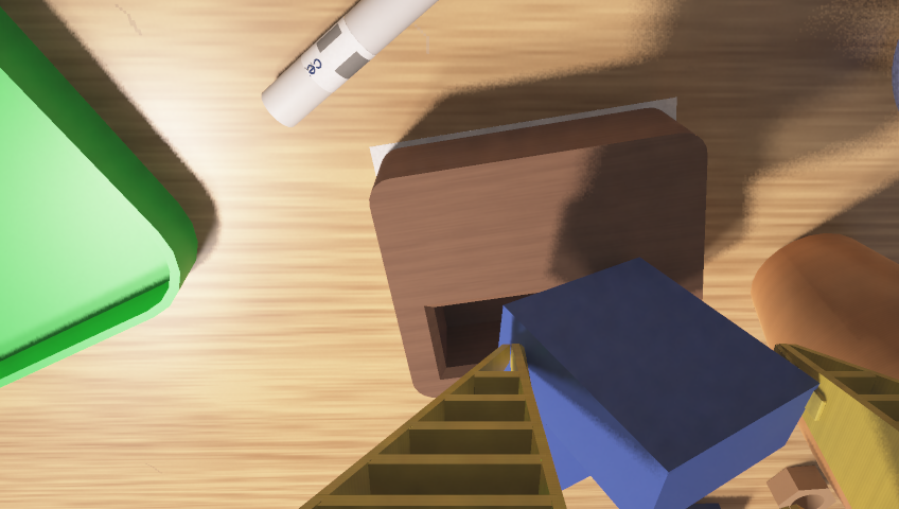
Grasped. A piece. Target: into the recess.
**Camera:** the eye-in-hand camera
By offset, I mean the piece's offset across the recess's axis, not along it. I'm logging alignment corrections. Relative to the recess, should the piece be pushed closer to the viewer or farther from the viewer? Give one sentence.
It should be pushed farther from the viewer.
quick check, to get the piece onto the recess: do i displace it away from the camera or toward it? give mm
away from the camera, 10 mm
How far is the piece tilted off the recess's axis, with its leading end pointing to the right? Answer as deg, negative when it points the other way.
-26
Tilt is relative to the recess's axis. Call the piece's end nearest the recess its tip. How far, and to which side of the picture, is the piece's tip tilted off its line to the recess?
26° to the left
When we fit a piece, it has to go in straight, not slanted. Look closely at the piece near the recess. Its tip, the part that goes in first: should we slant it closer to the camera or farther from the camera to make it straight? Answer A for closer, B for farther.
B
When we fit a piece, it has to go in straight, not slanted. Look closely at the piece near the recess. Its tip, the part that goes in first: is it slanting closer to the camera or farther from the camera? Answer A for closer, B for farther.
A
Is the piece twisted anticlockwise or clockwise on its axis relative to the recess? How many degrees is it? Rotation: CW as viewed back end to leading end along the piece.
Clockwise, 9 degrees
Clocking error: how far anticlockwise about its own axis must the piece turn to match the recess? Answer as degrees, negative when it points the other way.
9
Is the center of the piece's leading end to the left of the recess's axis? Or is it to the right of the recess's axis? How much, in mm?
Right, 13 mm
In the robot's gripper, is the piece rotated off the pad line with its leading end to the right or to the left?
Left
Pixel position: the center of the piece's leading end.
(569, 310)
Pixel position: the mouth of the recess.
(517, 332)
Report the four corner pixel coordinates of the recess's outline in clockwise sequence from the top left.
(433, 311), (595, 289), (599, 352), (446, 372)
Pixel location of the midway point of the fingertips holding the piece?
(647, 353)
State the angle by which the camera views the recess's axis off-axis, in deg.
35 degrees
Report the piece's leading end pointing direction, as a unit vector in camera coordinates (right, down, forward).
[-0.50, -0.51, 0.71]
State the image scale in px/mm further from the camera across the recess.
3.4
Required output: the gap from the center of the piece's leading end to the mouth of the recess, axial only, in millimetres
10 mm
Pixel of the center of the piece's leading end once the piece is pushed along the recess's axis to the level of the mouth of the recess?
(561, 286)
